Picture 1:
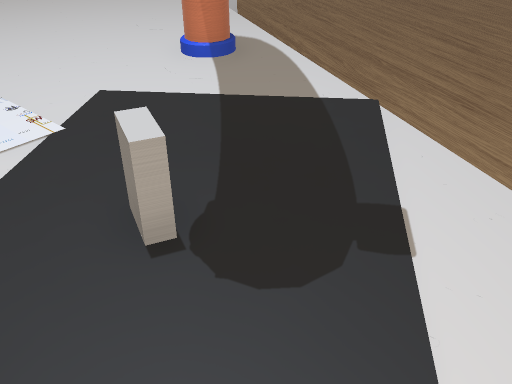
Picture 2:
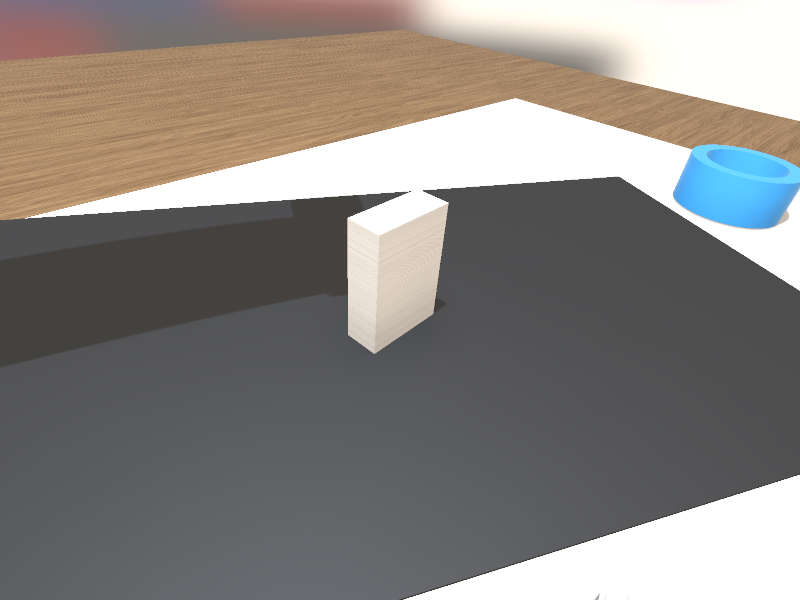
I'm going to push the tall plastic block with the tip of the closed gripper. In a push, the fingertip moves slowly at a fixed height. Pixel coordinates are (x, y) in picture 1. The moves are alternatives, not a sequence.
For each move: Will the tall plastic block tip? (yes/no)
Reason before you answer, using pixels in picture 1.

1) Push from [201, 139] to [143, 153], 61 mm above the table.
Center of mass: [145, 175]
The push is 61 mm up, and the edge of the base is 12 mm past the center of mass.
Tipping takes table friction over about 0.2, and most tables have more.
Answer: yes

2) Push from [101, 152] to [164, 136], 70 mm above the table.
Center of mass: [145, 175]
The push is 70 mm up, and the edge of the base is 12 mm past the center of mass.
Tipping takes table friction over about 0.2, and most tables have more.
Answer: yes
